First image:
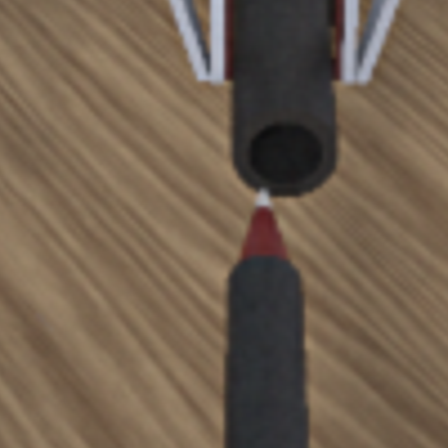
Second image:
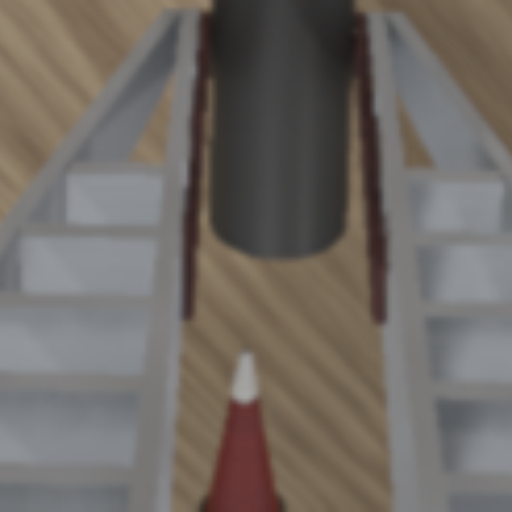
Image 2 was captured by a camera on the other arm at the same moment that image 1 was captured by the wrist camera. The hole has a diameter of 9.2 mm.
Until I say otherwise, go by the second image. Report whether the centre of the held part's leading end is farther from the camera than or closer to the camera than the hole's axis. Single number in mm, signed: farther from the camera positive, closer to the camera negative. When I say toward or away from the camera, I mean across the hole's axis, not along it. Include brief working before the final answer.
The second image: leading end at (245, 351), hole at (278, 217)
The first image: leading end at (263, 193), hole at (285, 153)
Let g be the gap along the axis, d the offset away from the second image's camera, and s the offset to the right in the second image
s ≈ -2.8 mm
In the second image it looks 12.1 mm out along the axis: 0.83 g - 0.56 d = 12.1
In the first image it looks 4.6 mm out along the axis: 0.55 g + 0.83 d + 0.03 s = 4.6
Solving: g = 12.7 mm, d = -2.8 mm
Final answer: -2.8

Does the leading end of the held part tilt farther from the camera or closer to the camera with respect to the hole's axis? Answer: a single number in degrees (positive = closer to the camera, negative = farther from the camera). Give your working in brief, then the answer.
Leading end at (245, 351)
10 mm back along its center line: (243, 440)
If it were straight, that would be at (243, 440)
The difference has a component of 0.0 px farther from the camera
At about 7.34 px/mm, that's 0.0 / 7.34 = 0.0 mm
Its rear end leans asin(0.0 / 10) = 0° that way
Final answer: 0

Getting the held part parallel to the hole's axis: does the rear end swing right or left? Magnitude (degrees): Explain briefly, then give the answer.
Leading end at (245, 351)
10 mm back along its center line: (243, 440)
If it were straight, that would be at (243, 440)
The difference has a component of 0.0 px right
At about 10.33 px/mm, that's 0.0 / 10.33 = 0.0 mm
Its rear end leans asin(0.0 / 10) = 0° that way
Final answer: 0°
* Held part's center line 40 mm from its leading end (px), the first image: (266, 413)
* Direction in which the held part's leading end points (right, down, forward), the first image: [-0.01, -0.58, 0.82]
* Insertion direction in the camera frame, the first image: [-0.01, -0.58, 0.82]
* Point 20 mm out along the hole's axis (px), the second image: (273, 397)
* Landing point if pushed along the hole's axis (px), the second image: (247, 235)
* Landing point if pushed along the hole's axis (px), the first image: (262, 134)
